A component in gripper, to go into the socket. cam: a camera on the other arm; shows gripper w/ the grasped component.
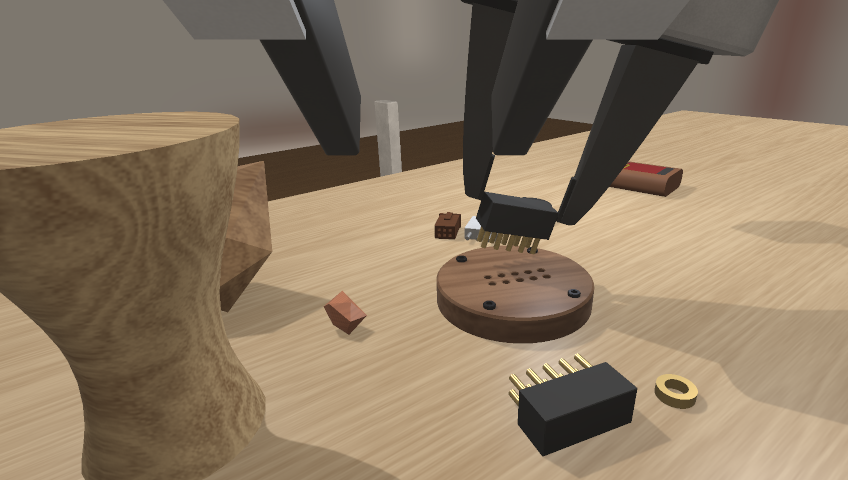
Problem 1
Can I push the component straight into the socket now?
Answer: No. Swing the component's top 16° to the left, pivoting on its bottom. Move the component 7 mm to the right and 19 mm nearer to the camera. Then push it straight in.
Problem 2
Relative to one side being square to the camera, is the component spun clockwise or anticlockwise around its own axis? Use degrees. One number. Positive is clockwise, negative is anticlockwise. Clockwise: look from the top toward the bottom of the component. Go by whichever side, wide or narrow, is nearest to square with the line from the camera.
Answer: -28
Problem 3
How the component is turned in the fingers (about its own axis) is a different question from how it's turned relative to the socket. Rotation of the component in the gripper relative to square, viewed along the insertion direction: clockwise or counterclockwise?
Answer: Counterclockwise
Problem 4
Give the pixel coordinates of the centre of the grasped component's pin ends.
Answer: [505, 246]
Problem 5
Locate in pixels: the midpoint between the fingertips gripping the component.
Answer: [518, 209]
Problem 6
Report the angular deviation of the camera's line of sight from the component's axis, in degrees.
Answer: 68°
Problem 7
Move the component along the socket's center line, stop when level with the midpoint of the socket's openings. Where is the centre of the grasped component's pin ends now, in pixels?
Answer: [505, 261]
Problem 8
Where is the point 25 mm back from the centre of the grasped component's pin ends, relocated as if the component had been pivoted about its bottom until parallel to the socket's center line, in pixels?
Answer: [507, 207]
